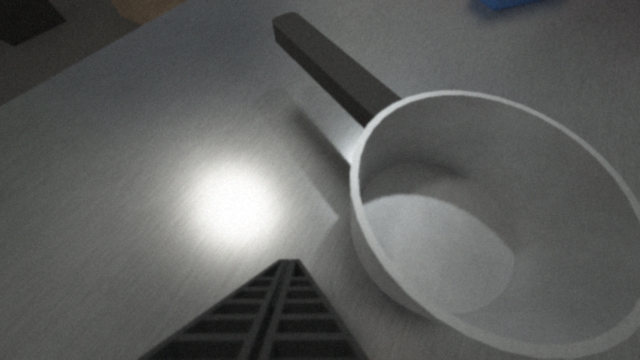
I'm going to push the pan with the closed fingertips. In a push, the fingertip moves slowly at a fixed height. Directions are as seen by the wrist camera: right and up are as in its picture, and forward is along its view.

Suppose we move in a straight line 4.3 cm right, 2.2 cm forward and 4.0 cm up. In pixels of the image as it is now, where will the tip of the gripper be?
(366, 185)

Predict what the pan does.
It slides, and turns clockwise by about 10° (seen from above).
